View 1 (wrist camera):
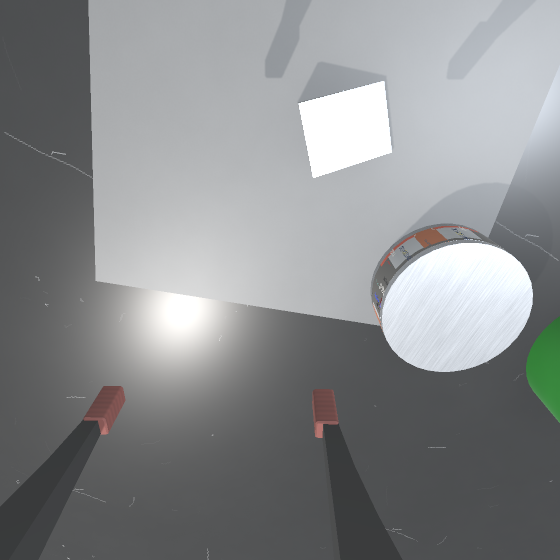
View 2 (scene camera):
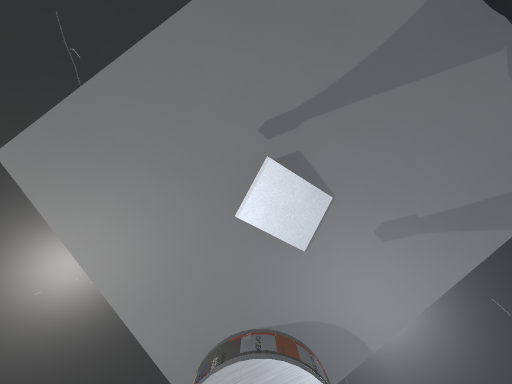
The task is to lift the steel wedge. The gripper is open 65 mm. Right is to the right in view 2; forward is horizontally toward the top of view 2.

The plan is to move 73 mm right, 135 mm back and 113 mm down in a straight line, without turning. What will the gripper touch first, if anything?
The can
